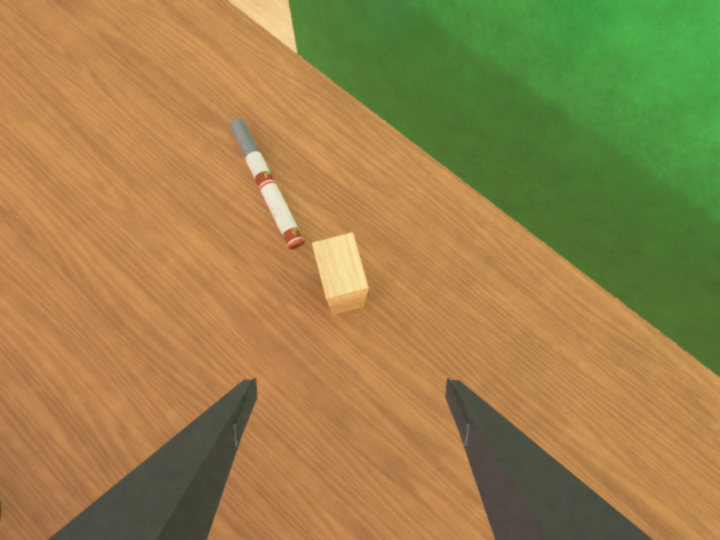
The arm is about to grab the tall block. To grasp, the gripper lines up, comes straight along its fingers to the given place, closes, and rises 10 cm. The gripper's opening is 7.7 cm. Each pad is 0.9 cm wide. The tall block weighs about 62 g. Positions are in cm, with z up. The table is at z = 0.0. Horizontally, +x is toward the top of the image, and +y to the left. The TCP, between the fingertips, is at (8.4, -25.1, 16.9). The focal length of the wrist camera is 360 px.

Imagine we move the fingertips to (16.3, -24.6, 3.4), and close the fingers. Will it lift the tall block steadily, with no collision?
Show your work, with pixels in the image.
Open fingertips: (298, 273) and (392, 274)
Their height above the table: 3.4 cm
Way in: clear.
The fingers overlap it by 6.2 cm from their tips.
Width at the pads: 3.3 cm
Once gripped, the pads press on it head-on.
Weight: about 62 g
Center of mass: (341, 279)
The pads can hold that.
Answer: Yes

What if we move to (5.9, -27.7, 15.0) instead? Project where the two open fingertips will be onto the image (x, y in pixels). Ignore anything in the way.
(323, 443) and (495, 443)

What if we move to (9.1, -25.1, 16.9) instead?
(258, 368) and (444, 368)
